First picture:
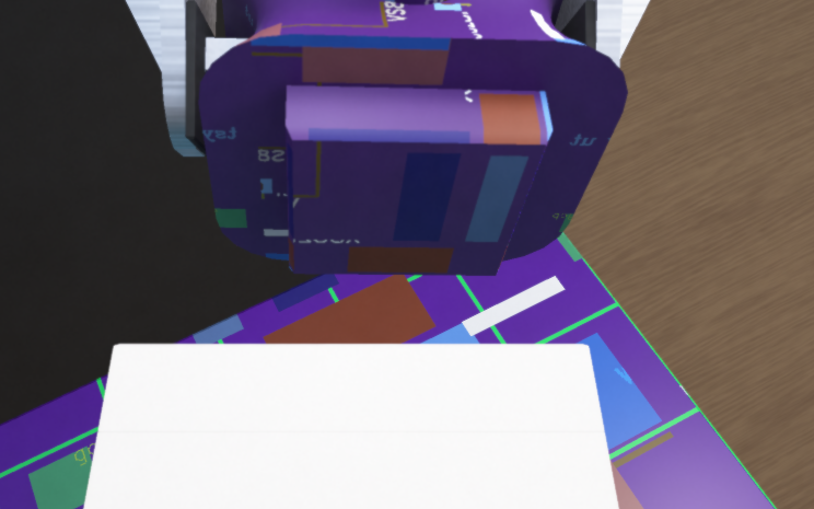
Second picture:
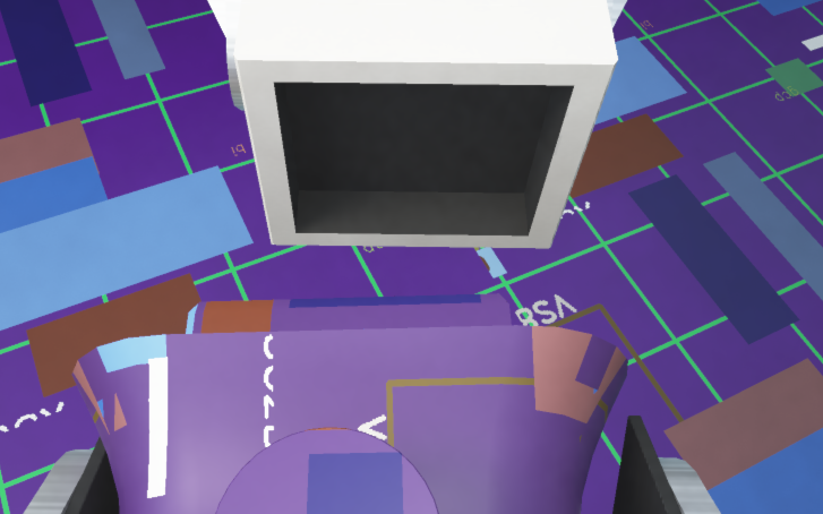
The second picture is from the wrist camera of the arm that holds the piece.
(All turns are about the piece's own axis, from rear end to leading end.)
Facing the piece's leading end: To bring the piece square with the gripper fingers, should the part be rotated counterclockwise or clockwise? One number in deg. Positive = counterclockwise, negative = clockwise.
+3

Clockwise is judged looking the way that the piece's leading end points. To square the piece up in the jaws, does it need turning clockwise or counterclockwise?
clockwise

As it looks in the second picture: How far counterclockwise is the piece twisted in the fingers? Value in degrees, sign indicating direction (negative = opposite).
+3
